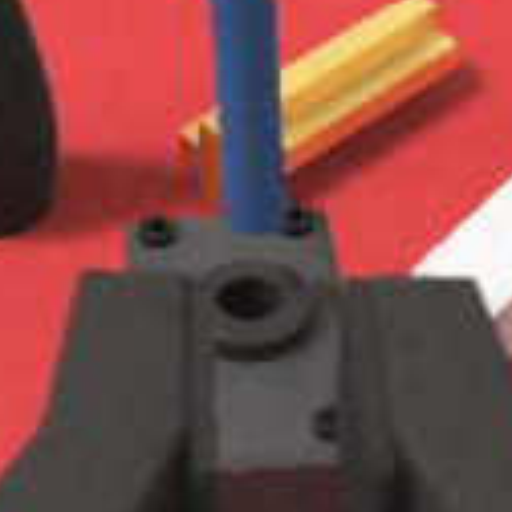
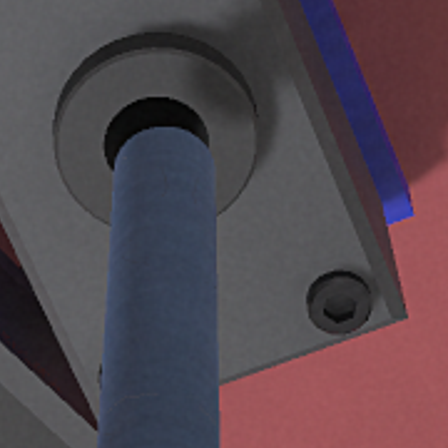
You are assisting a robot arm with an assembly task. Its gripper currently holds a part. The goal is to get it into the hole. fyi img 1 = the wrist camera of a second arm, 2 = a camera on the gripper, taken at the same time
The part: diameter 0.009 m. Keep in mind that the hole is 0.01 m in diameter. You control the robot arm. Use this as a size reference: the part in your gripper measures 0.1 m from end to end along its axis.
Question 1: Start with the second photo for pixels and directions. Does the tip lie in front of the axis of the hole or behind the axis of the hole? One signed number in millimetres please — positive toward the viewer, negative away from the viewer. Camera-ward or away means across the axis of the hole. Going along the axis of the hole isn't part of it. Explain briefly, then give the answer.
The second photo: tip at (164, 172), hole at (156, 145)
The first photo: tip at (256, 217), hole at (249, 298)
Let g be the gap along the axis, d the offset away from the second photo's camera, and s the offset to the right in the second photo
s ≈ 0.6 mm
In the second photo it looks 2.5 mm out along the axis: 0.41 g + 0.91 d = 2.5
In the first photo it looks 11.8 mm out along the axis: 0.76 g - 0.63 d - 0.16 s = 11.8
Solving: g = 13.1 mm, d = -3.1 mm
Answer: 3.1
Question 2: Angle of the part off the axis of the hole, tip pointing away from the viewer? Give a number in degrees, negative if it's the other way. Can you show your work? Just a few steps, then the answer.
If it were straight, the part would be seen about 25° from end-on
It's seen about 25° from end-on
Its back end leans 25 - 25 = 0°
Answer: 0
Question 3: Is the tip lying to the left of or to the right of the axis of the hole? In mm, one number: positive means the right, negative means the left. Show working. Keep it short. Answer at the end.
Tip at (164, 172), hole at (156, 145)
Gap along the axis ≈ 13.0 mm
Pushed straight in, it lands at (161, 113)
Its miss has a component of 6.4 px to the right
Scale that way ≈ 10.67 px/mm
Offset = 6.4 / 10.67 = 0.6 mm
Answer: 0.6
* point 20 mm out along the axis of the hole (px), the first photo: (246, 191)
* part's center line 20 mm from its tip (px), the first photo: (248, 104)
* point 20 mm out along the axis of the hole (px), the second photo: (161, 239)
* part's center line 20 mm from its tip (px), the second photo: (162, 276)
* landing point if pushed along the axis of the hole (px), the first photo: (257, 285)
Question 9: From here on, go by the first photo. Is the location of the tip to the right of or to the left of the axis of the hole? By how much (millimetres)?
1.3 mm right
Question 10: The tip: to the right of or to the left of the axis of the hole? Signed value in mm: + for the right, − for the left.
1.3
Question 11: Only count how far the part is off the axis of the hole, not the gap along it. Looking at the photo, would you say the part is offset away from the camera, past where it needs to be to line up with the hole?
Yes
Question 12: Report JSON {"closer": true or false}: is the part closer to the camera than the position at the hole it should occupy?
{"closer": false}
